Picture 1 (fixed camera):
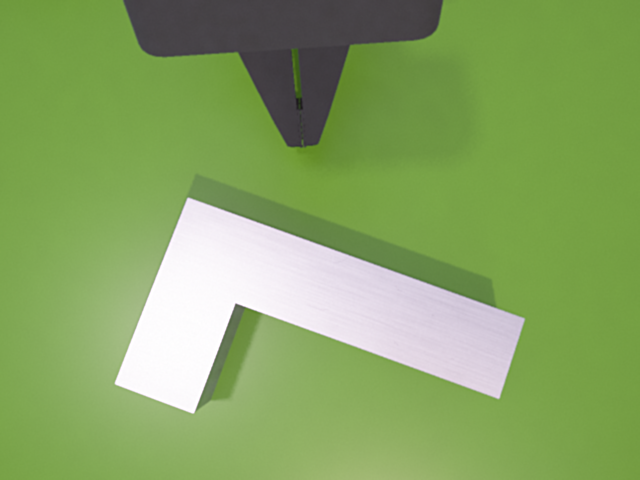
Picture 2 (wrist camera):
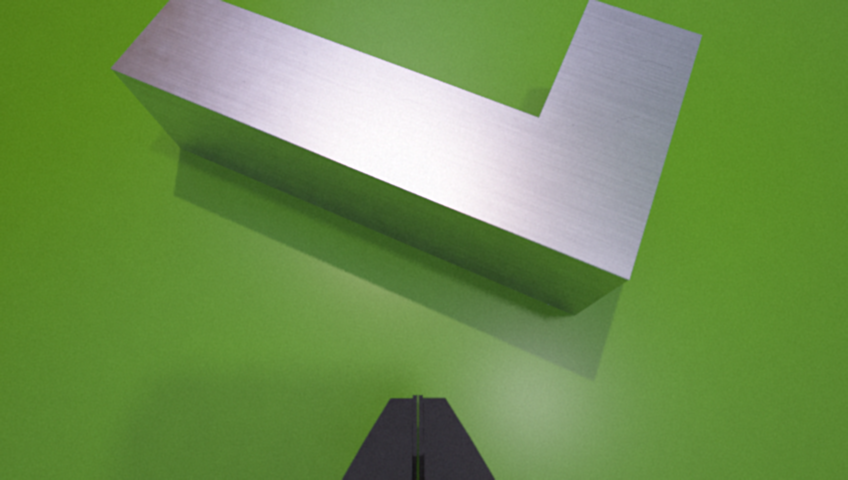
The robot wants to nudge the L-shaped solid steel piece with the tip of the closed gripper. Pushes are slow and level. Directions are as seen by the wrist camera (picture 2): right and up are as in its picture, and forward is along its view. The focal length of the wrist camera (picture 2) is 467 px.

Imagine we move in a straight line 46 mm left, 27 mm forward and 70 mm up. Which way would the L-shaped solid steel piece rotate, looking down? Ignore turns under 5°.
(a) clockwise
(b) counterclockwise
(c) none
a

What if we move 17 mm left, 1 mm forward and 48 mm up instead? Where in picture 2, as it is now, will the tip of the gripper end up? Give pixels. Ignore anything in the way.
(339, 194)

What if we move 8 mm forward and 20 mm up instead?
(418, 315)
